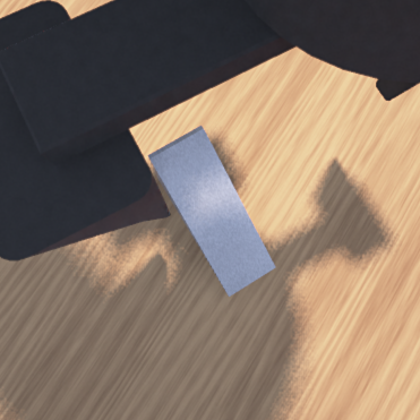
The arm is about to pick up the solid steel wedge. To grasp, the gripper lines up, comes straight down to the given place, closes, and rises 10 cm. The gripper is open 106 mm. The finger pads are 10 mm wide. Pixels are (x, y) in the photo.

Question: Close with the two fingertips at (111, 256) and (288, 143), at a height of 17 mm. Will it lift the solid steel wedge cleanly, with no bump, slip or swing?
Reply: Yes
